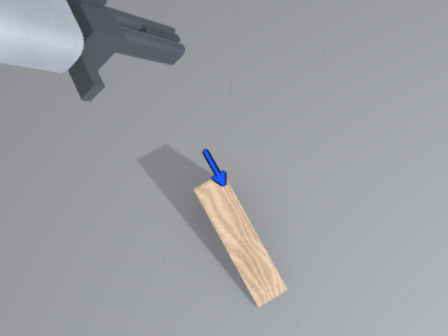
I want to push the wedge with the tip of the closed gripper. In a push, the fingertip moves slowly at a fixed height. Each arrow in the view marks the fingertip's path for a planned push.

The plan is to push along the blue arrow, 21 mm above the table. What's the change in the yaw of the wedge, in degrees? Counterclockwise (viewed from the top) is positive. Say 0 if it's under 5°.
0
